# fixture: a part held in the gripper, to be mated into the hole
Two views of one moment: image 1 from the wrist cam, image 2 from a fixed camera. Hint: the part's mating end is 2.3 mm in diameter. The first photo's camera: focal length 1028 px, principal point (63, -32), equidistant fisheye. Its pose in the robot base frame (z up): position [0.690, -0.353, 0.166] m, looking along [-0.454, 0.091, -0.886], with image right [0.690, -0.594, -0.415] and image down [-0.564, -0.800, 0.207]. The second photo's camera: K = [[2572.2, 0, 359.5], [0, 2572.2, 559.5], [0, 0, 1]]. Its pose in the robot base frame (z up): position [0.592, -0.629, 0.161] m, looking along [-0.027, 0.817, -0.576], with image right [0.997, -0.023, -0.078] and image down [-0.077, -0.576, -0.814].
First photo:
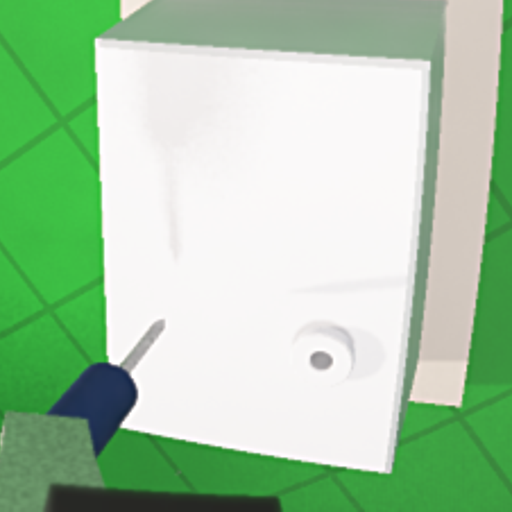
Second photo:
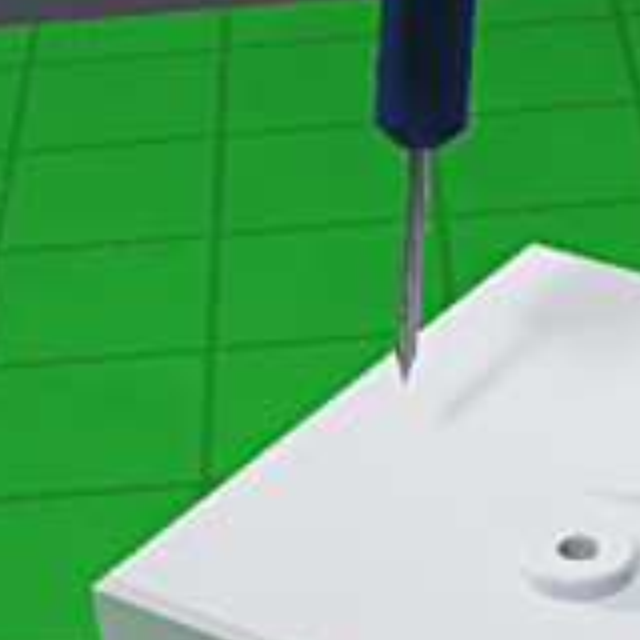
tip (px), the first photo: (164, 318)
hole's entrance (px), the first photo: (321, 361)
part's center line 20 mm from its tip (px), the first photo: (127, 365)
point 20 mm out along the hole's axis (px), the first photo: (295, 427)
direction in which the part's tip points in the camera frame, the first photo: [0.37, -0.06, 0.93]
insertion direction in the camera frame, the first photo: [0.41, -0.21, 0.89]
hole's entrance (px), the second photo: (579, 546)
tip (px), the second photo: (404, 382)
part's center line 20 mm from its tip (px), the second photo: (415, 205)
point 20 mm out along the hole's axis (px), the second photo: (573, 374)
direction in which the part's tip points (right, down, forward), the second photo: [-0.05, 0.86, 0.50]
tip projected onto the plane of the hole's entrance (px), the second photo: (408, 434)
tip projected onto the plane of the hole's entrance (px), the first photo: (176, 300)
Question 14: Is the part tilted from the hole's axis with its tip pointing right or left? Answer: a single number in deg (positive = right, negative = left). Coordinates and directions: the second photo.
-7.2
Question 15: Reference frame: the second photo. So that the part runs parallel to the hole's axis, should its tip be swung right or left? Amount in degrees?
7.2 degrees right
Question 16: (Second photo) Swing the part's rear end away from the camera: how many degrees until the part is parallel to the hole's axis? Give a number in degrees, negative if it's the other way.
-5.3
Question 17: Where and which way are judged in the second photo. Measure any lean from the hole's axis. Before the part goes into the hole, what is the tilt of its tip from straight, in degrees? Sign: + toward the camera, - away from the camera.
+5.3°
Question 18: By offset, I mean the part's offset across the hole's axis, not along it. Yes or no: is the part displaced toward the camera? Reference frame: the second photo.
No
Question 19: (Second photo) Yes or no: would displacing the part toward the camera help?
Yes
